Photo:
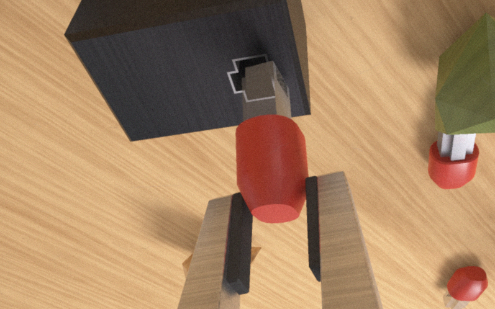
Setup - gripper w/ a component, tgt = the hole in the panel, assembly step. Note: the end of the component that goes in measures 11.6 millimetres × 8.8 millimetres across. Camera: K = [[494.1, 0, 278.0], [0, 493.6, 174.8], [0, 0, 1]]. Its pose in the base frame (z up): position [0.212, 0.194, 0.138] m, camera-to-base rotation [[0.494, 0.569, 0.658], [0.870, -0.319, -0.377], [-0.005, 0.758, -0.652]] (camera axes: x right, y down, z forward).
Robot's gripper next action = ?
Tilt the component's back end 4.4° to the left and 16.2° toward the viewer, pivoting on its leading end. Roll it 7.4° clockwise, as seen from its back end. Move the component 3 mm to the left and 3 mm away from the viewer. Then guide it straight in.
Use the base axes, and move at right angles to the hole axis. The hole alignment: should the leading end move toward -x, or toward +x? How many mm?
1 mm +x
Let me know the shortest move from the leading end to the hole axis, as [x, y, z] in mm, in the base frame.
[1.1, -4.1, 0.0]
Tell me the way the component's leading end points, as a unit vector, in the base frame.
[-0.28, 0.09, -0.96]
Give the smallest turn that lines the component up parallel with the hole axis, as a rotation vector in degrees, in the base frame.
[-5, -16, 0]
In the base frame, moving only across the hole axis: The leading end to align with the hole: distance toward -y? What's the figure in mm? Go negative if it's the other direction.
4
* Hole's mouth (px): x=256, y=78
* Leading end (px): x=267, y=77
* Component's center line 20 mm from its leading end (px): x=272, y=154
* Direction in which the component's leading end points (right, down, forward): [-0.06, -0.91, 0.41]
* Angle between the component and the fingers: 16.8°
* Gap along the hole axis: 3 mm
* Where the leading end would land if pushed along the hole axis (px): x=268, y=68
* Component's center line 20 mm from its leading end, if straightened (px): x=266, y=138
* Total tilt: 16.8°
